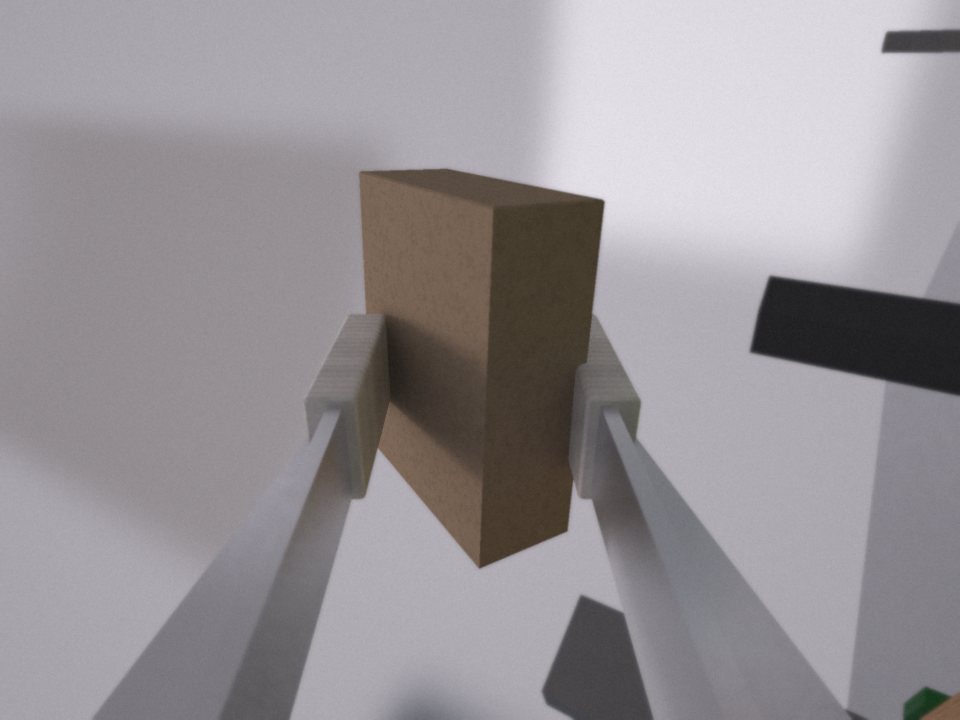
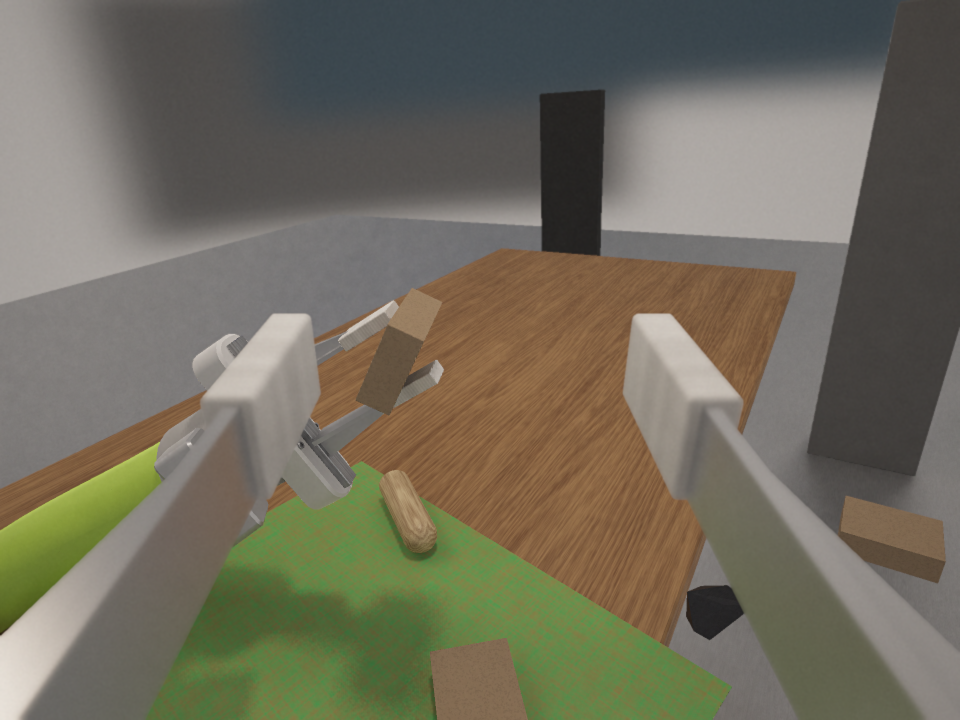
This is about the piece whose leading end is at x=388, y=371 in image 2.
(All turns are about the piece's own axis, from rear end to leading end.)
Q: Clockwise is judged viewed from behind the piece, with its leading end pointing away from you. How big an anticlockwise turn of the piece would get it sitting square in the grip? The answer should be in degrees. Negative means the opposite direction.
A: 31
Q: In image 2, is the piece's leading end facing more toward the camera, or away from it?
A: Toward
